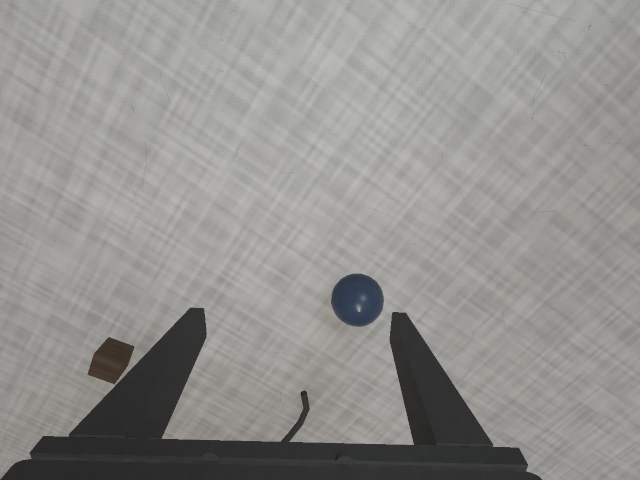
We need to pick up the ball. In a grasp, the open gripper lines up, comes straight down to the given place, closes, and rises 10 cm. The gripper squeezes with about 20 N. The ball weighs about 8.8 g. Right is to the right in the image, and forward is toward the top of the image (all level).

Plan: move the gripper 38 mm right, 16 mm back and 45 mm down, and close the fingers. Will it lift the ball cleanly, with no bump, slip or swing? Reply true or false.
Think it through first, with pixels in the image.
Open fingertips: [297, 300] and [442, 304]
Their height above the table: 18 mm
Way in: clear.
The fingers overlap it by 12 mm from their tips.
Width at the pads: 29 mm
Once gripped, the pads press on it about 10° from head-on.
Weight: about 8.8 g
Center of mass: [357, 299], 0 mm horizontally from the middle of where it's gripped
The pads can hold that.
Answer: true

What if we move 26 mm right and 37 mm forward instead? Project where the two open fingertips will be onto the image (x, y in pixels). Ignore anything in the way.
[259, 245] and [460, 249]

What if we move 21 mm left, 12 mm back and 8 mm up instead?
[155, 354] and [343, 358]

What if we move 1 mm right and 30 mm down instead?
[224, 289] and [384, 293]

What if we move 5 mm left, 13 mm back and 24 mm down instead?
[212, 317] and [372, 320]

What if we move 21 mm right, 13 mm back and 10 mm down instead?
[256, 333] and [428, 337]

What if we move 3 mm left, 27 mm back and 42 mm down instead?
[226, 320] and [369, 324]

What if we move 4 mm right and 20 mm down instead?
[224, 298] and [391, 302]
